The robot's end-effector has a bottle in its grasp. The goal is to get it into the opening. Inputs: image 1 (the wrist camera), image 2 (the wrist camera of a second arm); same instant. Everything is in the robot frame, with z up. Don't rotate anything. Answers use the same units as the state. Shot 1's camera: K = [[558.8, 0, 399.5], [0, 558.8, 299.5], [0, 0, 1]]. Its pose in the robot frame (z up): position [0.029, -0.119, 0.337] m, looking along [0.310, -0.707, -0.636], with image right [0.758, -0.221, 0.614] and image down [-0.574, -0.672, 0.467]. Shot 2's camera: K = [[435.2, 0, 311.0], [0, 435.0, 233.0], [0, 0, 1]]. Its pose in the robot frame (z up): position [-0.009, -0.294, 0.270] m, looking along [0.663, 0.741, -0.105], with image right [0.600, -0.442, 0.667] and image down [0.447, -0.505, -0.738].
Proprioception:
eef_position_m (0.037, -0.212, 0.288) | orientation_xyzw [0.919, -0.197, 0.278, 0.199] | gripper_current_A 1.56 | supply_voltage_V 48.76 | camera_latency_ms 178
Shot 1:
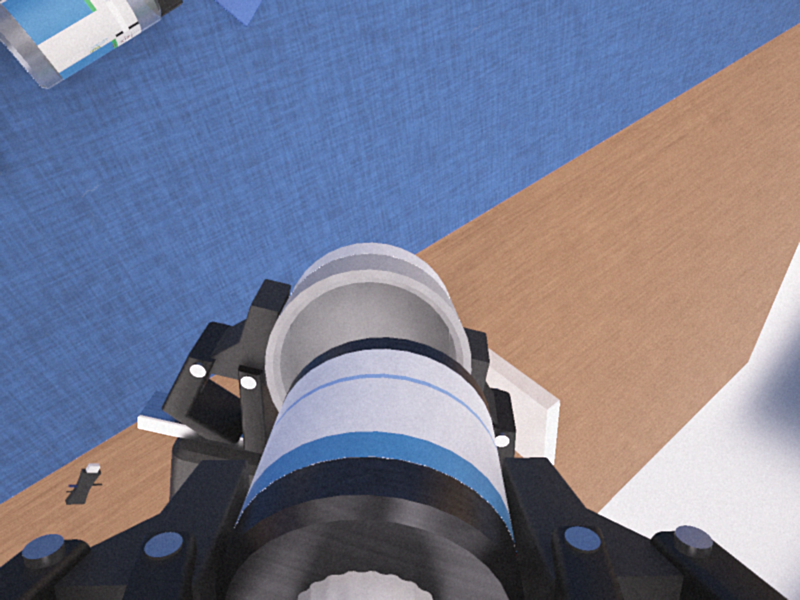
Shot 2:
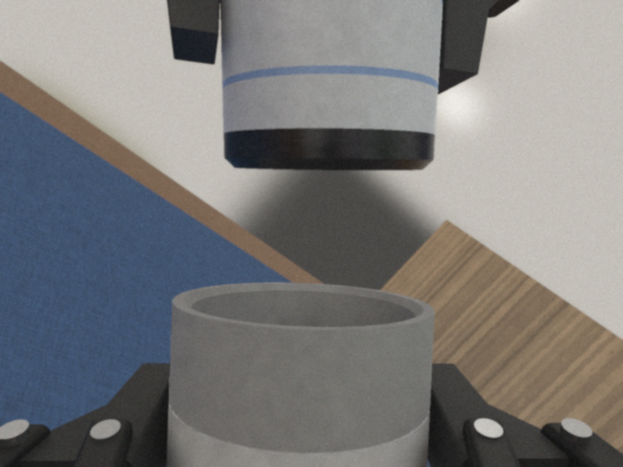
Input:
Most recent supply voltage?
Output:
48.76 V

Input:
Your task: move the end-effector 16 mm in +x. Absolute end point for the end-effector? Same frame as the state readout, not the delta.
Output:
(0.053, -0.212, 0.288)

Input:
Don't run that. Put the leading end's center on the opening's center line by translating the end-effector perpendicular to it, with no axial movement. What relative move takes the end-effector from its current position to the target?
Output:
(-0.003, 0.001, -0.002)
